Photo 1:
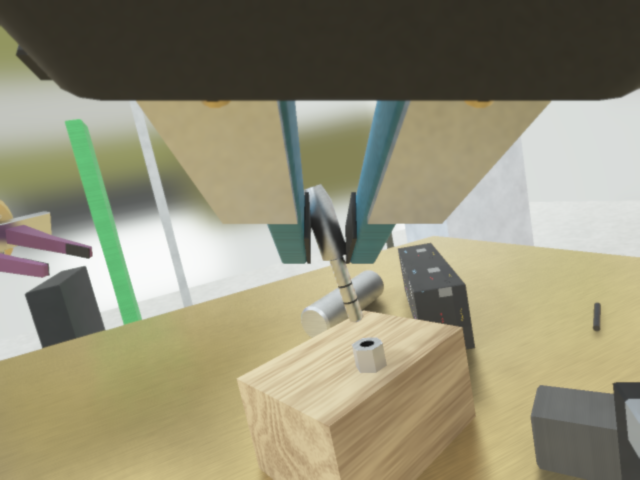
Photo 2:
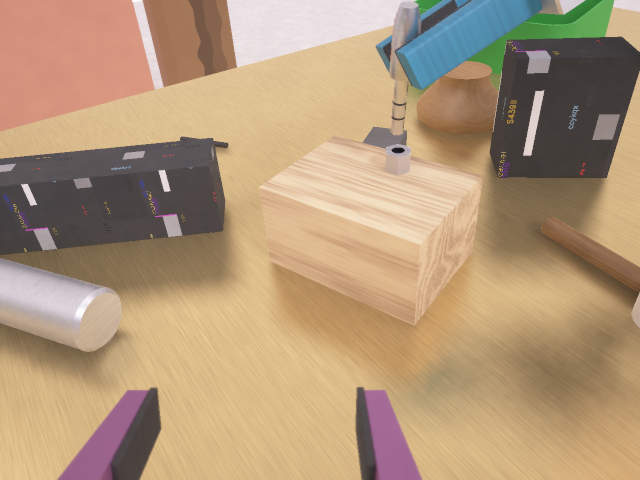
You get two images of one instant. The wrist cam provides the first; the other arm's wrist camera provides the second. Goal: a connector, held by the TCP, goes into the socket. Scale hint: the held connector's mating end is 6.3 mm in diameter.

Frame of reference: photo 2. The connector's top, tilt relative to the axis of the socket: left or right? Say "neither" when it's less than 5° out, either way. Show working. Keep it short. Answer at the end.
Tip at (396, 133)
50 mm back along its center line: (406, 30)
If it were straight, that would be at (399, 25)
The difference has a component of 6.8 px right
At about 2.4 px/mm, that's 6.8 / 2.4 = 2.8 mm
Its top leans asin(2.8 / 50) = 3° that way, so its tip points left
Answer: neither
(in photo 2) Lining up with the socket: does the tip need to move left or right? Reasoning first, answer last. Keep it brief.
Tip at (396, 133), socket at (398, 150)
Gap along the axis ≈ 10.6 mm
Pushed straight in, it lands at (395, 153)
Its miss has a component of 2.1 px left
Scale that way ≈ 2.04 px/mm
Offset = 2.1 / 2.04 = 1.0 mm
Answer: Right
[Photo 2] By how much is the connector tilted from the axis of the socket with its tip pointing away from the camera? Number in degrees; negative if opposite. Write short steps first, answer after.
Tip at (396, 133)
50 mm back along its center line: (406, 30)
If it were straight, that would be at (399, 25)
The difference has a component of 3.8 px toward the camera
At about 0.69 px/mm, that's 3.8 / 0.69 = 5.5 mm
Its top leans asin(5.5 / 50) = 6° that way, so its tip points away from the camera
Answer: 6
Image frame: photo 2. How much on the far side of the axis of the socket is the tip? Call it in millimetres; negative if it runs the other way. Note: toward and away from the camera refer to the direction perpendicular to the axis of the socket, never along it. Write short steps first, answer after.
Photo 2: tip at (396, 133), socket at (398, 150)
Photo 1: tip at (357, 320), socket at (367, 343)
Let g be the gap along the axis, d the offset away from photo 2's camera, and s the offset to the right in photo 2
s ≈ -1.0 mm
In photo 2 it looks 8.2 mm out along the axis: 0.89 g + 0.47 d = 8.2
In photo 1 it looks -2.3 mm across the axis (right is positive): 0.95 d - 0.31 s = -2.3
Solving: g = 10.7 mm, d = -2.7 mm
Answer: -2.7
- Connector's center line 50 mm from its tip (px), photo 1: (320, 210)
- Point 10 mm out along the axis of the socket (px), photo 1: (362, 322)
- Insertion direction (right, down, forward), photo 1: [0.20, 0.97, 0.15]
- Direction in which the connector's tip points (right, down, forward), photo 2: [0.02, 0.72, 0.69]
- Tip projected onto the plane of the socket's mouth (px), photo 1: (361, 343)
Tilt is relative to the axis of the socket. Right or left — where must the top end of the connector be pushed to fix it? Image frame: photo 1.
It must be pushed to the right.
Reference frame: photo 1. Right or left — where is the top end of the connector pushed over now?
It is pushed over to the left.
